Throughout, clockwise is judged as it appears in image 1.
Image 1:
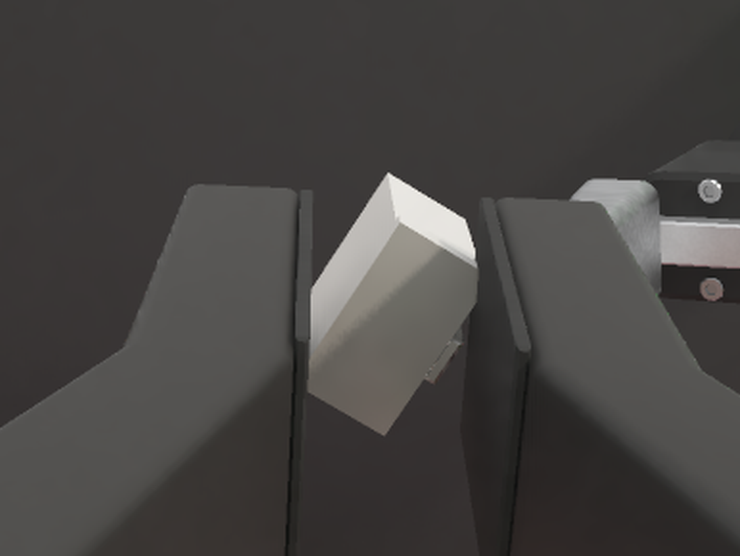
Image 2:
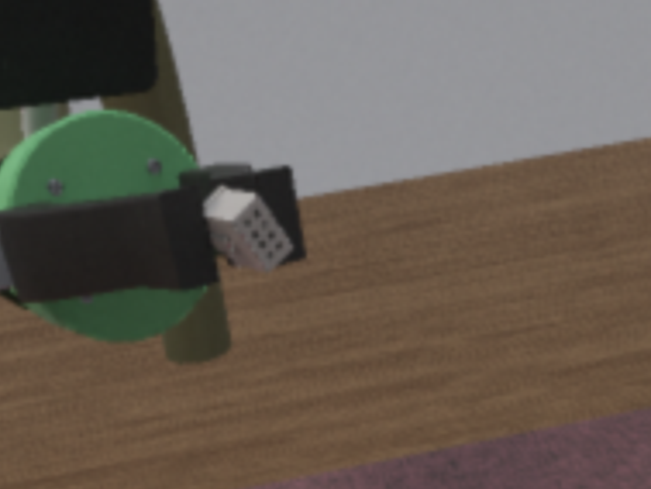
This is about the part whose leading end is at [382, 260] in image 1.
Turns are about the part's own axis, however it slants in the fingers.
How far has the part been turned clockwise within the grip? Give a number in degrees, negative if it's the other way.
29
